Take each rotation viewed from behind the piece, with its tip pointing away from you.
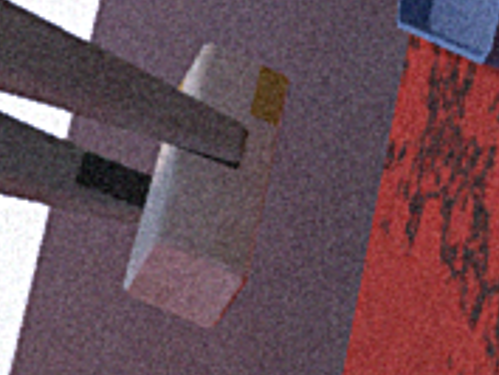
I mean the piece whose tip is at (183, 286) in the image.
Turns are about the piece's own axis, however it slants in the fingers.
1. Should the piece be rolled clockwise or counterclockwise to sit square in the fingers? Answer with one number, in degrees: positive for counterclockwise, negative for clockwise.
-5.1

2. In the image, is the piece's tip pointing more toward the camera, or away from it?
Toward

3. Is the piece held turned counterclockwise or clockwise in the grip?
Counterclockwise
